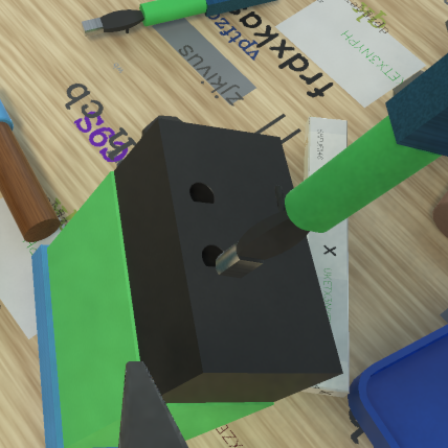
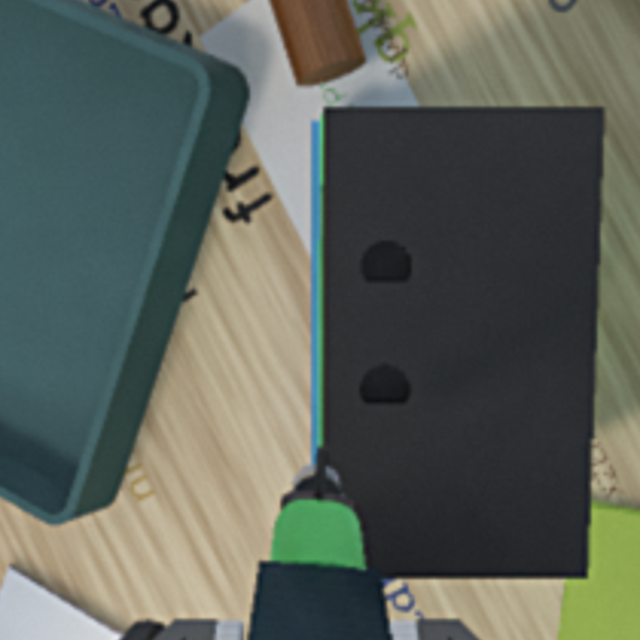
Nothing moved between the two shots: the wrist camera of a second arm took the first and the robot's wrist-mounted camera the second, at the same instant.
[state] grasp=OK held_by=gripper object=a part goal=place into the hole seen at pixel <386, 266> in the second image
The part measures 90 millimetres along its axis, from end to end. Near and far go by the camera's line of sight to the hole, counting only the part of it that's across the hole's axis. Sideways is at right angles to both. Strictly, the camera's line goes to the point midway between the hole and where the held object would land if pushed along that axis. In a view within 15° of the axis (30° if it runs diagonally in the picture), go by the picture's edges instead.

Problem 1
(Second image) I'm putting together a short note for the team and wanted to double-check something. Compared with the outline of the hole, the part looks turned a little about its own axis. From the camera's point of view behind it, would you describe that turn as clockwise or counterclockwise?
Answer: Clockwise

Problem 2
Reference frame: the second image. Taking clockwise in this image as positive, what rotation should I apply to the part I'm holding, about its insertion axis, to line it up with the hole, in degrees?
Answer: -5°

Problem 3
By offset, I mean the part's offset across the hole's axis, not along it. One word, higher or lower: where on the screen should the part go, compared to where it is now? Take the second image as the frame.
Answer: higher

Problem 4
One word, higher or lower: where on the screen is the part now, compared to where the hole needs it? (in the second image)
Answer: lower

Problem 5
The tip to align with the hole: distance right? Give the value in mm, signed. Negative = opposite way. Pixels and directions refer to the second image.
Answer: 10.2

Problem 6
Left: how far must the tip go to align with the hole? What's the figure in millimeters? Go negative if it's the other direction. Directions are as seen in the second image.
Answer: -10.2
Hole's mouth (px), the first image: [202, 194]
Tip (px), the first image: [228, 268]
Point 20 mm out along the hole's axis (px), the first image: [244, 155]
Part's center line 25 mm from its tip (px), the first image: [299, 217]
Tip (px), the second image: [316, 487]
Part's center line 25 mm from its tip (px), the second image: [316, 530]
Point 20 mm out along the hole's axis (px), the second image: [393, 274]
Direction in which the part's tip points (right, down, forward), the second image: [0.00, -0.18, 0.98]
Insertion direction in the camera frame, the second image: [0.00, -0.18, 0.98]
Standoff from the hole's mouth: 18.4 mm
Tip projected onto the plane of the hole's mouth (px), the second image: [316, 463]
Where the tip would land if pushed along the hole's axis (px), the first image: [187, 298]
